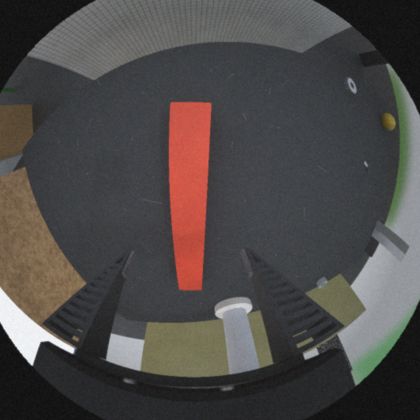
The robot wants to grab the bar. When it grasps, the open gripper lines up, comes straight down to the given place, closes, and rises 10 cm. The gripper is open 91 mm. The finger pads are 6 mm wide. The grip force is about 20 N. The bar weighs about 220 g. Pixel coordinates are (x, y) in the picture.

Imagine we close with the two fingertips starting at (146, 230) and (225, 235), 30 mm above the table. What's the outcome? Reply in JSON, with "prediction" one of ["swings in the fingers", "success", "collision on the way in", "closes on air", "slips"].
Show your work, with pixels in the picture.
Way in: clear.
Between the pads: nothing. They close 4 mm short of it.
Answer: {"prediction": "closes on air"}
